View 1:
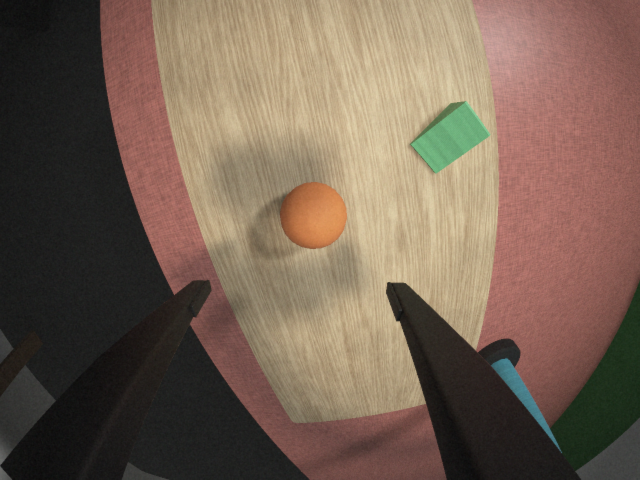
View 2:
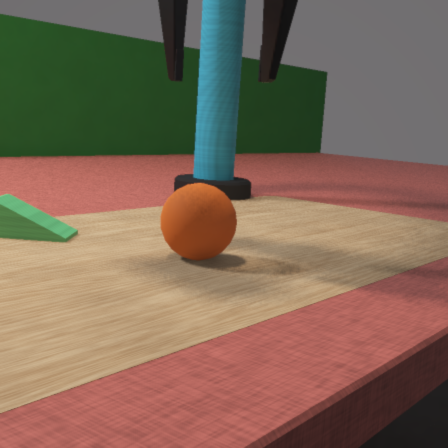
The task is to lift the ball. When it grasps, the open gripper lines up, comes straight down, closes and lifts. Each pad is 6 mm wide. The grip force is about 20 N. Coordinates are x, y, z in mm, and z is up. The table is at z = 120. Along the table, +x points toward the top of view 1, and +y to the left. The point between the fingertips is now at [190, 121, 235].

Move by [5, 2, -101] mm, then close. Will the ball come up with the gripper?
Yes.
